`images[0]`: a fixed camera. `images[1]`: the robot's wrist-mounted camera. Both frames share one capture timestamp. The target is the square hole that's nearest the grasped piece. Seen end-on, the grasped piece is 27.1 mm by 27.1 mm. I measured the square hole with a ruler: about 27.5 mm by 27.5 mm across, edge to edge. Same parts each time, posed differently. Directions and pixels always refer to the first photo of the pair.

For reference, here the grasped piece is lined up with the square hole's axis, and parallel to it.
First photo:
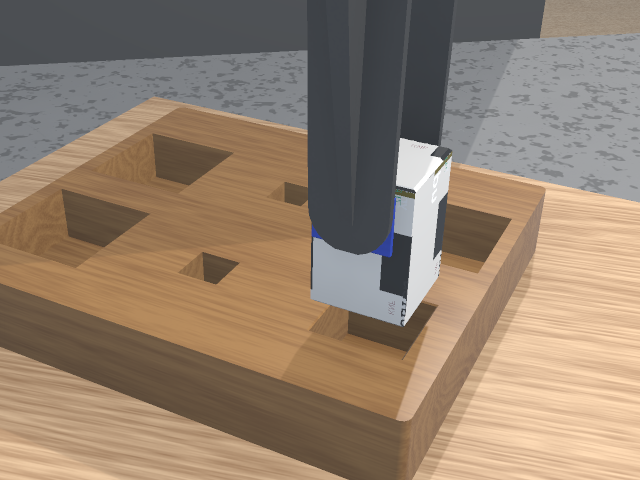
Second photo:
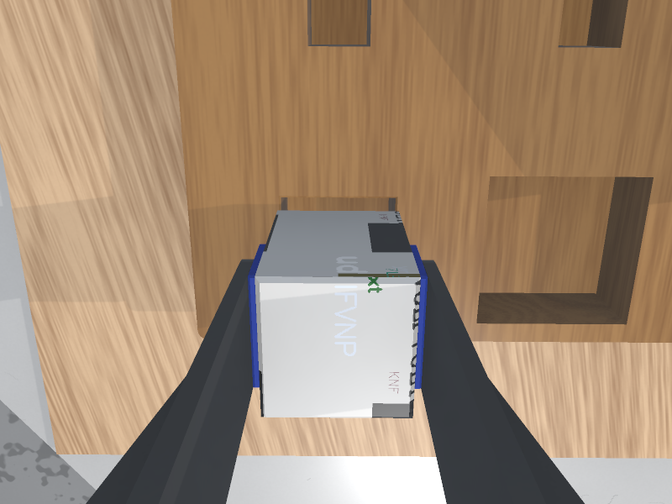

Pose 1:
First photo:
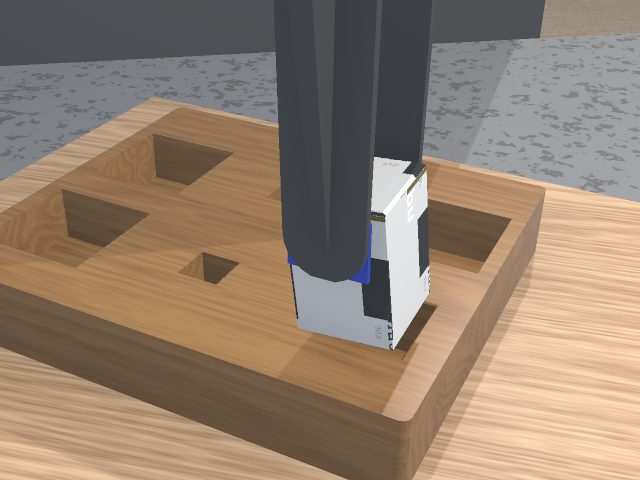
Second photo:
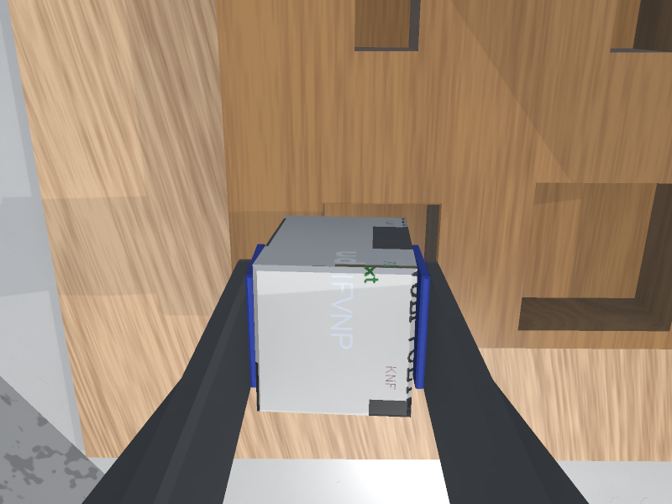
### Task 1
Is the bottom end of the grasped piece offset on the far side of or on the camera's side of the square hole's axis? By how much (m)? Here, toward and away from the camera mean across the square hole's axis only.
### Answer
camera's side, 0.0081 m
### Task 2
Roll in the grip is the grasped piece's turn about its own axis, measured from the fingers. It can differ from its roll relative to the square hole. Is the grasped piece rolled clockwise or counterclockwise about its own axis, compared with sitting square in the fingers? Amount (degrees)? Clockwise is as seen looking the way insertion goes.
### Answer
0 degrees
